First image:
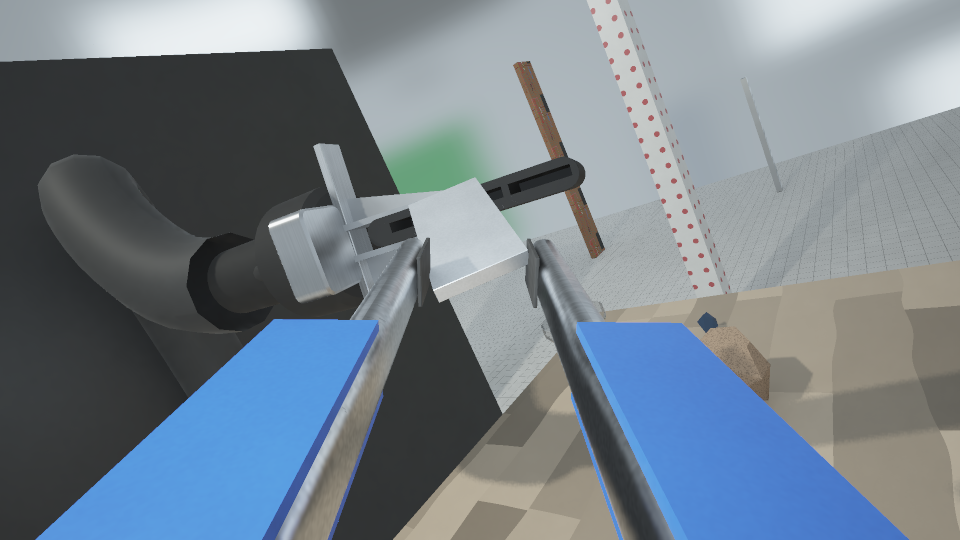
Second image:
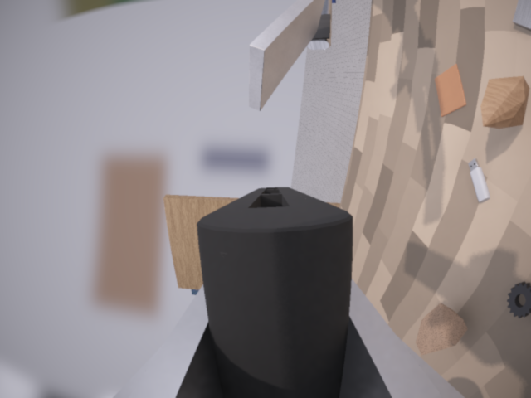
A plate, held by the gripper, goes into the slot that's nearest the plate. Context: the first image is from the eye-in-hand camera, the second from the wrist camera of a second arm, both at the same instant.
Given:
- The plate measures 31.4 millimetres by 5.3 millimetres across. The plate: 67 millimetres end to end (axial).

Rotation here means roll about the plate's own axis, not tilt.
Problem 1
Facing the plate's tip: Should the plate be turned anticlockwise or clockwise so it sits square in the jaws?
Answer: anticlockwise
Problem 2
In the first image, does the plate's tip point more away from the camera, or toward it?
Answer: away
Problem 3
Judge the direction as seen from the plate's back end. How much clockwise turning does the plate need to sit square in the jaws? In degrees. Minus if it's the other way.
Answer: 19.1
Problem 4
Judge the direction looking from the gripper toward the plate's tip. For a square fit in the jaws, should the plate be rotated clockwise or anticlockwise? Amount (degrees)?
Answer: clockwise, 19.1°
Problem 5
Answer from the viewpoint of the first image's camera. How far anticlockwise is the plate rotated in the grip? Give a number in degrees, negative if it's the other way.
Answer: 19.1
